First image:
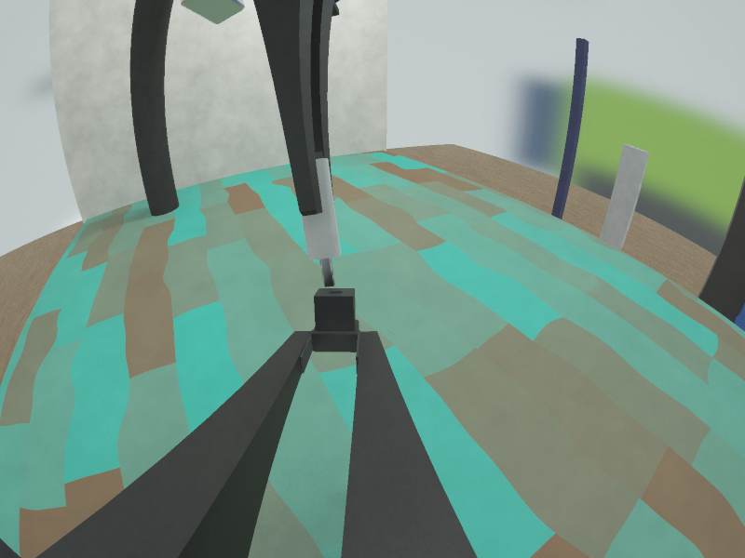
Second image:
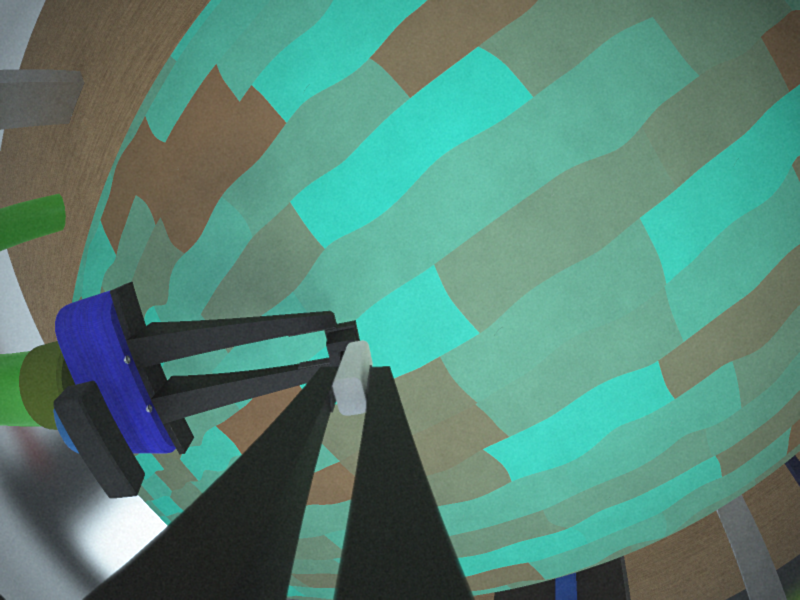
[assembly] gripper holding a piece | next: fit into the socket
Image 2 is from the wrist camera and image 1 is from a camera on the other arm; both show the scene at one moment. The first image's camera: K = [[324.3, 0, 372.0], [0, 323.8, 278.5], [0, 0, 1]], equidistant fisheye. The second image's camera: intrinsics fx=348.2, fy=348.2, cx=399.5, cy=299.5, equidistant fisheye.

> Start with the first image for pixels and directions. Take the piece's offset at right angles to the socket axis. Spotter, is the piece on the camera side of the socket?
No

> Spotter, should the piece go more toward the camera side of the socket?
Yes

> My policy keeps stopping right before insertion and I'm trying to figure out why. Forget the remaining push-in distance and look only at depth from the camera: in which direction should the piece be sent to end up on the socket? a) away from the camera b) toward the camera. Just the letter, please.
b

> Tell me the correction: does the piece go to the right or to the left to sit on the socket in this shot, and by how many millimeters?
To the right, 2 millimeters

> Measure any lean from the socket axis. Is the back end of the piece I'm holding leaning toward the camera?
Yes.

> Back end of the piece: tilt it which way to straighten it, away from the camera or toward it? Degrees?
Away from the camera, 4.0°

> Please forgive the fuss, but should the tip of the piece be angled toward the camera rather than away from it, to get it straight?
Yes

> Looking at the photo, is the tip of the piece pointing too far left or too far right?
It's pointing too far right.

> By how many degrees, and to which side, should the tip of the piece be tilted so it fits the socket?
7.4° to the left

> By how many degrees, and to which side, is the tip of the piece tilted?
7.4° to the right
